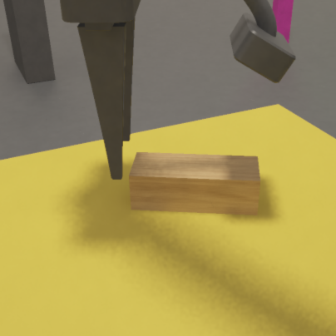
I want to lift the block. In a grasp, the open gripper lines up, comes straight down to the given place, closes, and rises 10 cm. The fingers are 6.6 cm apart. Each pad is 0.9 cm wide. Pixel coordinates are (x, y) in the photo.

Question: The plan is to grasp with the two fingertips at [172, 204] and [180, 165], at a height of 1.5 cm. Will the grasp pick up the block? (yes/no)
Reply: yes
